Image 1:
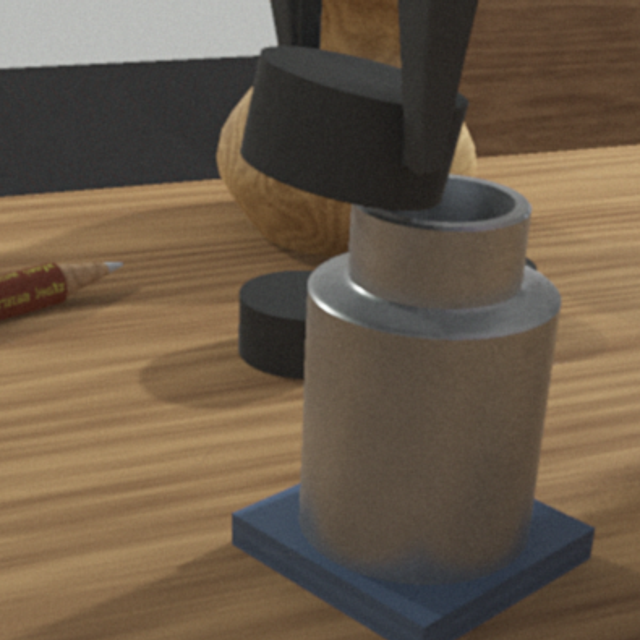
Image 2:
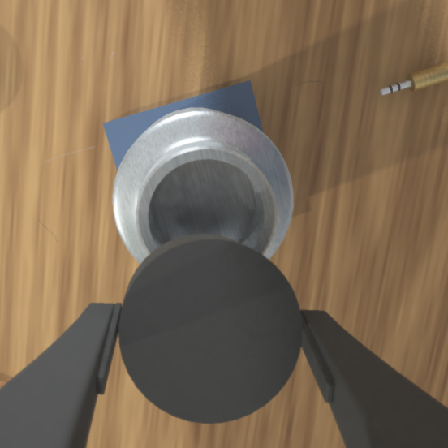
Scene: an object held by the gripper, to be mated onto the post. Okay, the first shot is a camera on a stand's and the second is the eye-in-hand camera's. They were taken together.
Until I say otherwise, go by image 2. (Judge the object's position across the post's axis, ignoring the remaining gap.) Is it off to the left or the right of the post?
left
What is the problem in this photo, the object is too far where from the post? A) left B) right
A
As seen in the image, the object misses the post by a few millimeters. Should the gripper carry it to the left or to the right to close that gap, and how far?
To the right, 5.4 mm
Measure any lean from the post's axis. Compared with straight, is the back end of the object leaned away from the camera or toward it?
Toward the camera
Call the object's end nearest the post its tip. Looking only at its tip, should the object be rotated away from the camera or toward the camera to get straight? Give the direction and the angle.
Toward the camera, 10°
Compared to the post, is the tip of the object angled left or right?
Left.
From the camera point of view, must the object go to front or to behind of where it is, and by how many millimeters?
To front, 25.7 mm
